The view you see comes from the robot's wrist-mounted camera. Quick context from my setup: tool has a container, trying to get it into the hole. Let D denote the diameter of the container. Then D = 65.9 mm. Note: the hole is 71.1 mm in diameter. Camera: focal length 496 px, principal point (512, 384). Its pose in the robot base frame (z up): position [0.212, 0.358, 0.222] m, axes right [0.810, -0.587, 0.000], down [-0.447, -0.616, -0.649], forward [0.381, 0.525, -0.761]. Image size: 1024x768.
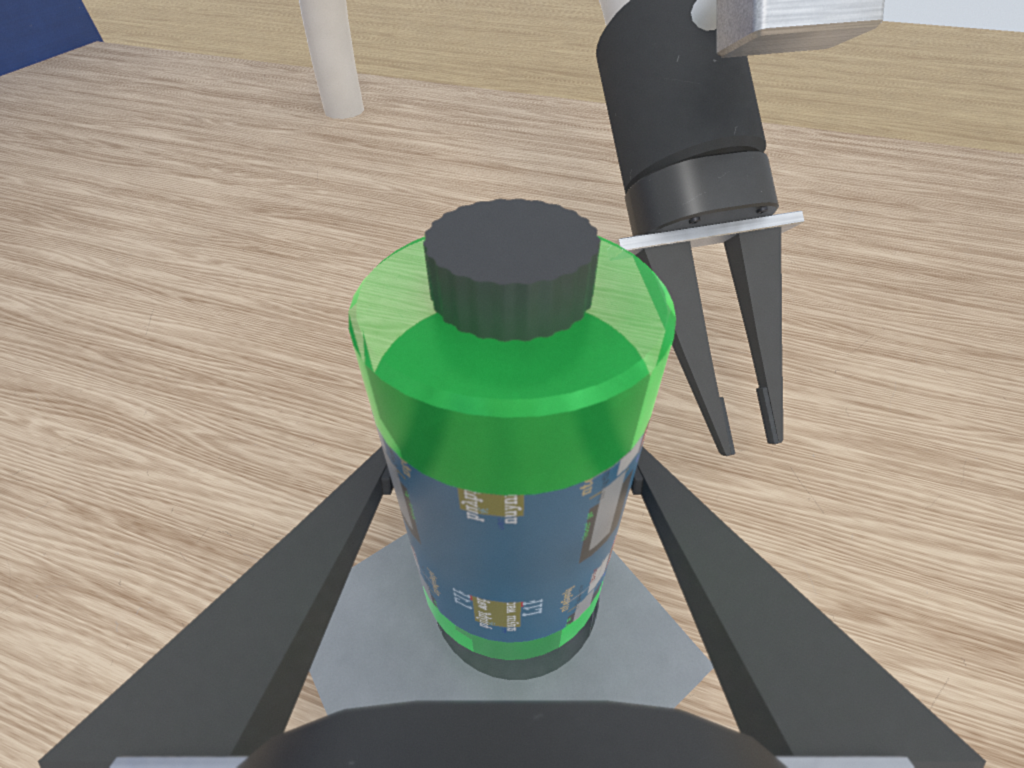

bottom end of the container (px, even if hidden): (512, 564)
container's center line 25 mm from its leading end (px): (512, 530)
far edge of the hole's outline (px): (516, 507)
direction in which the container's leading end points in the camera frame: [0.00, 0.72, 0.70]
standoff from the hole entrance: 32.0 mm
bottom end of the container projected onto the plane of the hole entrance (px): (512, 593)
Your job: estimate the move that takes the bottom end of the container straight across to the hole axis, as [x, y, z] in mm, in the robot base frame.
[3.3, 1.9, 0.0]
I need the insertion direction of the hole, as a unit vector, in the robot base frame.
[0.00, 0.00, -1.00]
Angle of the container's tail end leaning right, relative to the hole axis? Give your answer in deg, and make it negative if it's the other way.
0
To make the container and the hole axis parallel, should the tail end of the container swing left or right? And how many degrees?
0°
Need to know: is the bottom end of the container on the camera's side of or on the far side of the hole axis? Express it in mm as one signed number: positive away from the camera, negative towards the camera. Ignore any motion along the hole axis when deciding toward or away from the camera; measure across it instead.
-3.5
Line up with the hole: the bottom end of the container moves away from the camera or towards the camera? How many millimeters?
3.5 mm away
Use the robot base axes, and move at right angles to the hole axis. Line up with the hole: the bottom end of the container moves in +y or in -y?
+y
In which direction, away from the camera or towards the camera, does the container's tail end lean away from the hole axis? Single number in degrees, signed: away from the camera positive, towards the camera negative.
+5
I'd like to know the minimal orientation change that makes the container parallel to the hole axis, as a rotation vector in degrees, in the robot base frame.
[4, -3, 0]
